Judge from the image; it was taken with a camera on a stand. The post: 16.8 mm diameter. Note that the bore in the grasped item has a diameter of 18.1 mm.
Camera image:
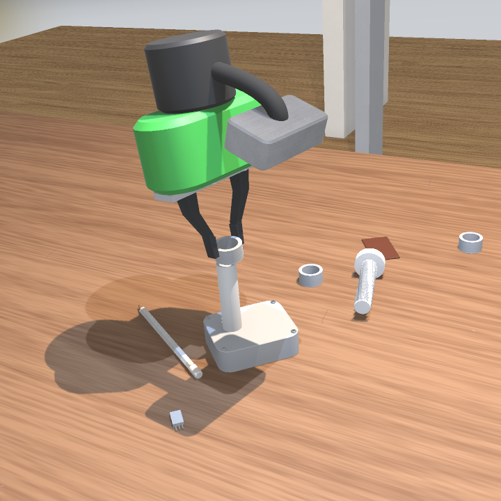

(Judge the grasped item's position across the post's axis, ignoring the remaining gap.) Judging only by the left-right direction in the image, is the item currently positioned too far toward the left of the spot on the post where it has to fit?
No
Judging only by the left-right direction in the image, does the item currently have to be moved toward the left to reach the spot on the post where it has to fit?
Yes
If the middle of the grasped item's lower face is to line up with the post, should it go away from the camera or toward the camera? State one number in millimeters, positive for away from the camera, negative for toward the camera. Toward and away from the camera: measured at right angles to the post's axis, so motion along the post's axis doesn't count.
-1.6
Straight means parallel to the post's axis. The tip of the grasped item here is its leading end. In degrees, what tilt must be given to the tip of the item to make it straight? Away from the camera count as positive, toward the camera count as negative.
-4.2°
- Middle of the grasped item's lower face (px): (229, 257)
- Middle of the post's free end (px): (226, 262)
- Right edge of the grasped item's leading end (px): (243, 255)
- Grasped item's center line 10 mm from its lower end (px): (227, 247)
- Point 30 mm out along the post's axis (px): (222, 230)
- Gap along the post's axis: 3.8 mm
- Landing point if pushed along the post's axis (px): (229, 261)
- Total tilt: 4.8 deg
